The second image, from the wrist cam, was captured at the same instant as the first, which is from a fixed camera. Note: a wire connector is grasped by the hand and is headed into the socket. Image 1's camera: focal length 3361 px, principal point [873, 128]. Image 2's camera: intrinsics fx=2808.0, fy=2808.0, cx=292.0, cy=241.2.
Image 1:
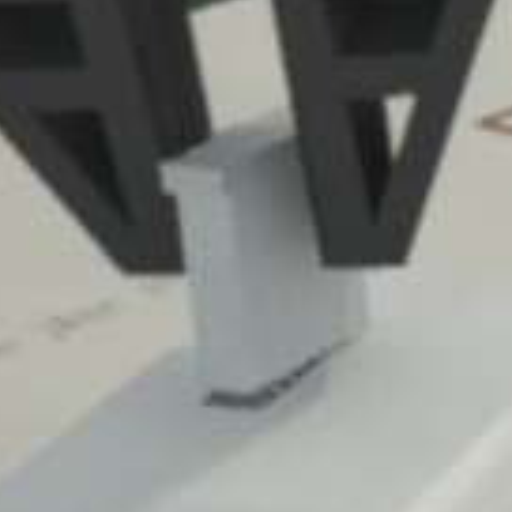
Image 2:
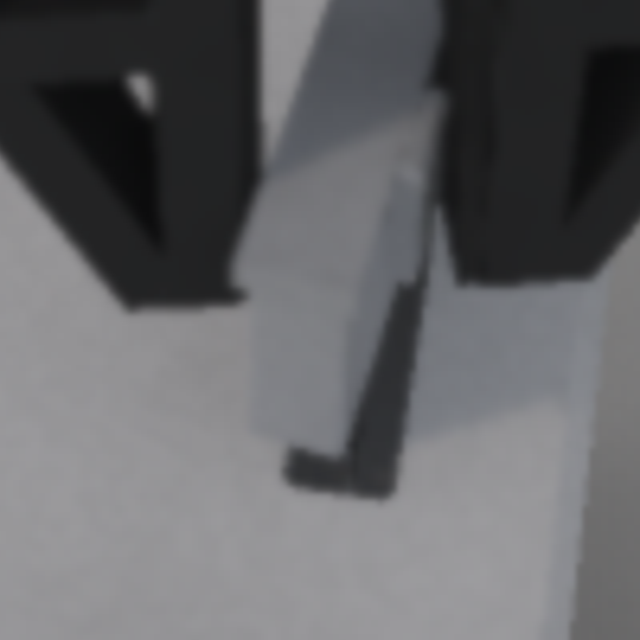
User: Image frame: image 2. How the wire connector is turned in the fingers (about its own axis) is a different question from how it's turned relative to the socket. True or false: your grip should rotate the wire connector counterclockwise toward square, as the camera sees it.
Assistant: True

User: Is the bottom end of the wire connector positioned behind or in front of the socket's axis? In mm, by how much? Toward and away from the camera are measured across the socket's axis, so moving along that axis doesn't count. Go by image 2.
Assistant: 1.2 mm behind

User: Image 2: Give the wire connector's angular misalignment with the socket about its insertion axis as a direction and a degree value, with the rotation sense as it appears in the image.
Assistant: clockwise 8 deg

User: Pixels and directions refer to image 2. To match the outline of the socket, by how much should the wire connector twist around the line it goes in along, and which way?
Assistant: Anticlockwise, 8°.

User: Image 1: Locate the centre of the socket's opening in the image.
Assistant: [280, 364]

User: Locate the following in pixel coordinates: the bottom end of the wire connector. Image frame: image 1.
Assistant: [287, 356]

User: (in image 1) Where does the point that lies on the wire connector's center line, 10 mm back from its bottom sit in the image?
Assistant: [272, 222]

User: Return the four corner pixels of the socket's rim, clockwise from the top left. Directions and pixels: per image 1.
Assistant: [195, 405], [298, 320], [361, 325], [262, 410]

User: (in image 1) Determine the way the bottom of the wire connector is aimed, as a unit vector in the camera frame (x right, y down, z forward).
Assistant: [0.06, 0.96, 0.29]

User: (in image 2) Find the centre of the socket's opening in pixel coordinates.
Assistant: [361, 345]

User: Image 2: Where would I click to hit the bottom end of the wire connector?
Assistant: [339, 308]

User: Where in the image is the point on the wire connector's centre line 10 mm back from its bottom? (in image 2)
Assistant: [346, 194]

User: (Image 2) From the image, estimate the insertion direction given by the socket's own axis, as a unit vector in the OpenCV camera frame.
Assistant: [-0.02, 0.54, 0.84]

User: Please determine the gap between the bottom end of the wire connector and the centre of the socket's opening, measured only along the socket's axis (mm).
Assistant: 1.1

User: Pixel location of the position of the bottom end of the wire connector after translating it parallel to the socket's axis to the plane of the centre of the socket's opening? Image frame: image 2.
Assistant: [338, 321]

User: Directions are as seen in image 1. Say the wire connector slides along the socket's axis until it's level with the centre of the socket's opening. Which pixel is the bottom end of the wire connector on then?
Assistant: [289, 371]
